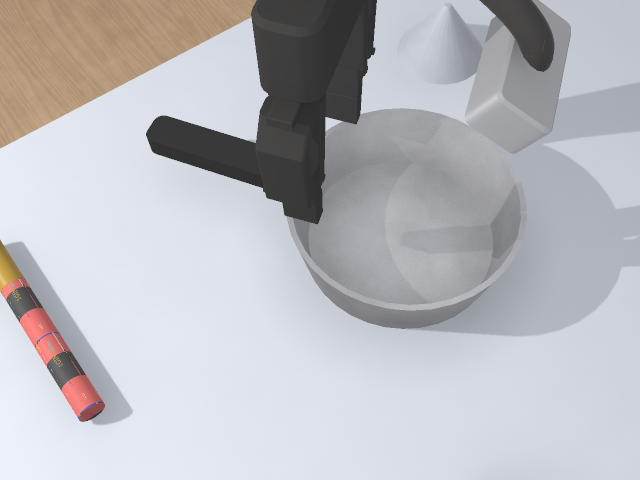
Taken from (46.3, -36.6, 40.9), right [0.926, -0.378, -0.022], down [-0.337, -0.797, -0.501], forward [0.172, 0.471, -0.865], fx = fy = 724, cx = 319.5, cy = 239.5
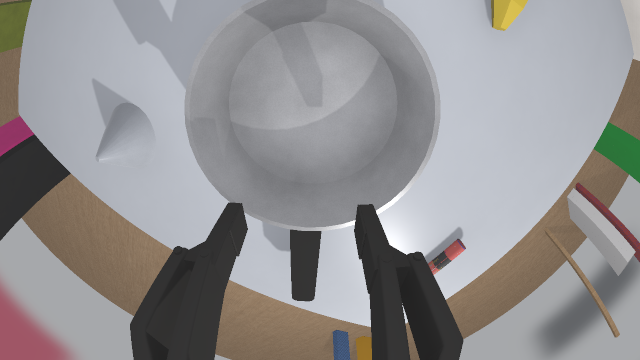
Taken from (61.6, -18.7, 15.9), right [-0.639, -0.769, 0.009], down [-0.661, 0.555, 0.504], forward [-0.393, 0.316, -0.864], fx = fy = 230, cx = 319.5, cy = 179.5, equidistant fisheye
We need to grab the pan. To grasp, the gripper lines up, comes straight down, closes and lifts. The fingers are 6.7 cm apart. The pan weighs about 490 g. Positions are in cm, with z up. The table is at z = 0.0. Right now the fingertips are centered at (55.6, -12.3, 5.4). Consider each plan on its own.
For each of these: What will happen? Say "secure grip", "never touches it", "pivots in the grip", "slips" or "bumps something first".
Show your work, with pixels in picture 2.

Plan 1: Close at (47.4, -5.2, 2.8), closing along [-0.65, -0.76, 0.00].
Open fingertips: (271, 283) and (338, 284)
Their height above the table: 2.8 cm
Way in: clear.
The fingers overlap it by 1.3 cm from their tips.
Width at the pads: 2.2 cm
Once gripped, the pads press on it head-on.
Weight: about 490 g
Center of mass: (311, 123), 15.5 cm horizontally from the middle of where it's gripped
That's more twist than the pads can resist.
Answer: pivots in the grip

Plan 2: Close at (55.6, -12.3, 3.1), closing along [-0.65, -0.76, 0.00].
Open fingertips: (253, 195) and (351, 196)
Their height above the table: 3.1 cm
Way in: a finger hits the pan at (248, 212).
Answer: bumps something first
